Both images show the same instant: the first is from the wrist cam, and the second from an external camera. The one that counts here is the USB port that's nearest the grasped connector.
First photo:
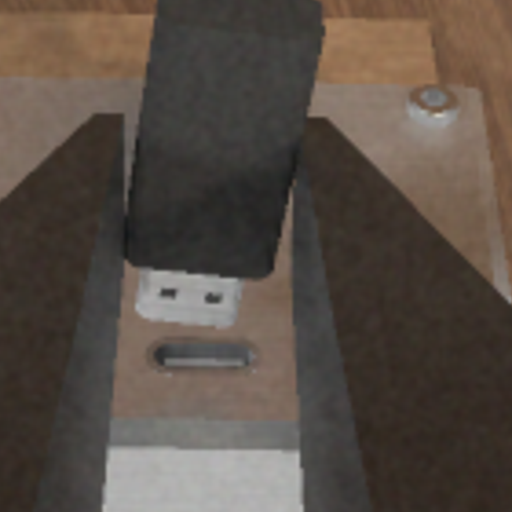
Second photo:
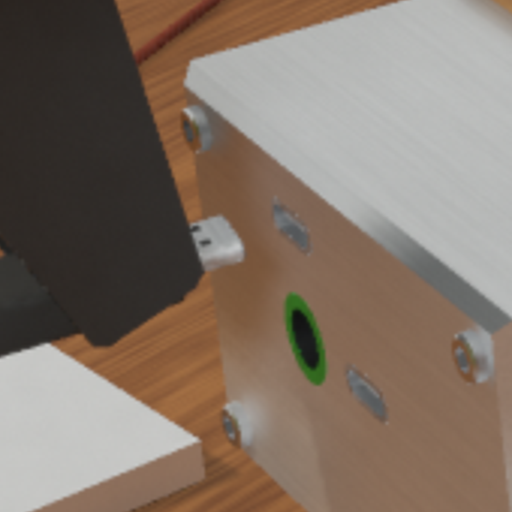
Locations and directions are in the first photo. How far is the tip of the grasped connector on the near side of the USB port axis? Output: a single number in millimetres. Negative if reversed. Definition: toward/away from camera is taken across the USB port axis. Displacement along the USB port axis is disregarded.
+1.5
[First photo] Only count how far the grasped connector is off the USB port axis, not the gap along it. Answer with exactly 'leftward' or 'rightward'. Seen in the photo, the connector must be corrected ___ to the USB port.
rightward
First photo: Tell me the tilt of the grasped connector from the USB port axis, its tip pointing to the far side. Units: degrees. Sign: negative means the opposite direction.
-3.1
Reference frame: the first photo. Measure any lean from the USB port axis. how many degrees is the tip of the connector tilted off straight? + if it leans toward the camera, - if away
+3.1°
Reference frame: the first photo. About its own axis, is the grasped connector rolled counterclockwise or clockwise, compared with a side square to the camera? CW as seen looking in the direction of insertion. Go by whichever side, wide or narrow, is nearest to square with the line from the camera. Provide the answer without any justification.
Counterclockwise
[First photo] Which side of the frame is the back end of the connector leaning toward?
Right
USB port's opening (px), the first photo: (203, 356)
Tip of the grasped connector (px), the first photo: (185, 314)
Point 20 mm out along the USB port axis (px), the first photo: (206, 184)
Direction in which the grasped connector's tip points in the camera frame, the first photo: [-0.15, 0.73, 0.67]
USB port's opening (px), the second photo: (290, 226)
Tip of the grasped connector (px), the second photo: (233, 237)
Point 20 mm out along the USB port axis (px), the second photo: (108, 282)
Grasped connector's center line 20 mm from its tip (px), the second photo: (42, 294)
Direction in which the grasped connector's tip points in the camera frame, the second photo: [0.89, -0.26, 0.38]
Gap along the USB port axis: 6.8 mm
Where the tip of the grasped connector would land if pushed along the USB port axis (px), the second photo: (295, 218)
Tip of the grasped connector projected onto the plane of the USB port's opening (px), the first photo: (185, 369)
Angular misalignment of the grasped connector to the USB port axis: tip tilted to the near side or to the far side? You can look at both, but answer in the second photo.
Near side
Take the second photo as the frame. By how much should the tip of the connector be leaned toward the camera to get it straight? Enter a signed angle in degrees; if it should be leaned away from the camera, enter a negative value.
-7.7°
